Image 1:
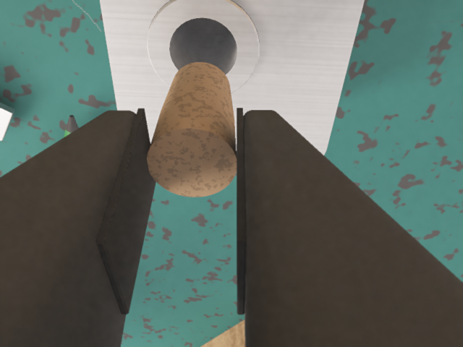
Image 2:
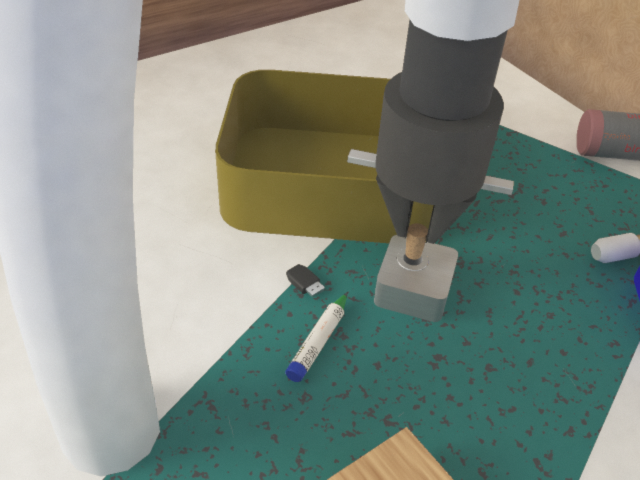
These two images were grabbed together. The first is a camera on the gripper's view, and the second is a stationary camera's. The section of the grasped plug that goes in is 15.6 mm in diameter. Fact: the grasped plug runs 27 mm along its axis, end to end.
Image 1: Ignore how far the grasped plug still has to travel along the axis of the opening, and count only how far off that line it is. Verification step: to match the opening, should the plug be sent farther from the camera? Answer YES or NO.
NO
